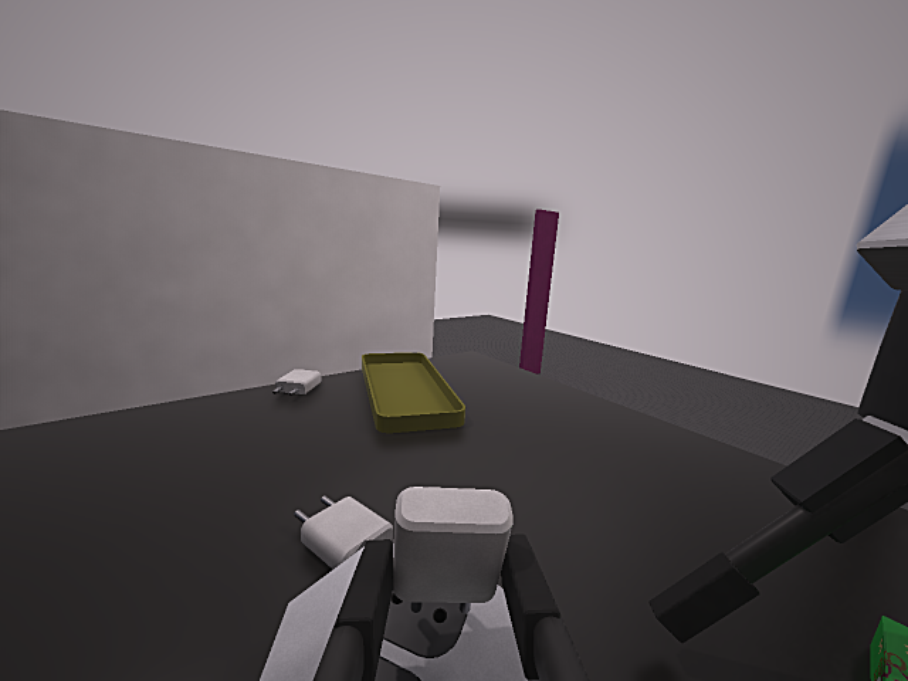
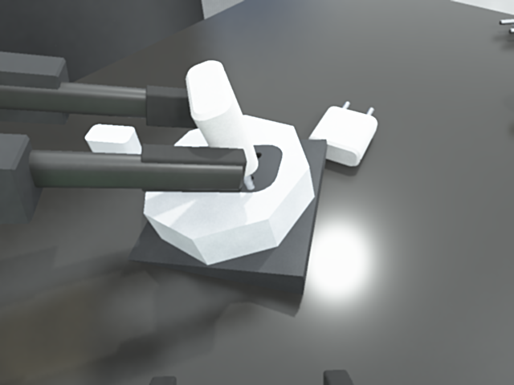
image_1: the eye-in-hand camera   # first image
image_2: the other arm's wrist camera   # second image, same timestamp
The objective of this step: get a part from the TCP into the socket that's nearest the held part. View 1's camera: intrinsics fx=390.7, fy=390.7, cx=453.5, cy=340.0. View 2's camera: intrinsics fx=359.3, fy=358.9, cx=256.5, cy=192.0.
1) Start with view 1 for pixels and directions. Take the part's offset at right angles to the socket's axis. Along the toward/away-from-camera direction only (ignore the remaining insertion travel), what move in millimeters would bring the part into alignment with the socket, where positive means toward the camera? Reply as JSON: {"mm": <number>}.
{"mm": -4.3}

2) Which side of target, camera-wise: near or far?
Near.

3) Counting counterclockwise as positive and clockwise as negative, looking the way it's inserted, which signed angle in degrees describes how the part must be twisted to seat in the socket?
-25°

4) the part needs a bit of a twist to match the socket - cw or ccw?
cw

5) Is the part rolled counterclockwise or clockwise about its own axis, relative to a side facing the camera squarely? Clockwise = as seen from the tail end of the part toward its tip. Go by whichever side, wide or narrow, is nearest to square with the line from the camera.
counterclockwise

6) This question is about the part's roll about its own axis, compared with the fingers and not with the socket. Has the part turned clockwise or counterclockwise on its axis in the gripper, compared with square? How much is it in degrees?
0 degrees

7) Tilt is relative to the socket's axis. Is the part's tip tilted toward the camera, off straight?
No.

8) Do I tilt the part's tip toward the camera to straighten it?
Yes.

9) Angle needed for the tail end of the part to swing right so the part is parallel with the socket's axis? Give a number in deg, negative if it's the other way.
-6
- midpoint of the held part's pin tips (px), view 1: [440, 607]
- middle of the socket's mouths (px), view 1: [418, 606]
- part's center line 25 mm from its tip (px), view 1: [446, 568]
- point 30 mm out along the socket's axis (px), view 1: [414, 555]
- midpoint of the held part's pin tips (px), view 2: [247, 173]
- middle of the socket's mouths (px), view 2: [253, 166]
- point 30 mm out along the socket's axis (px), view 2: [238, 123]
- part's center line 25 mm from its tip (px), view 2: [232, 141]
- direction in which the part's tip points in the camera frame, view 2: [0.27, 0.58, 0.77]
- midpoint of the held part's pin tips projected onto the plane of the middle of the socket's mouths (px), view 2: [249, 179]
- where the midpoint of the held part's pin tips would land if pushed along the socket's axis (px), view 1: [440, 614]
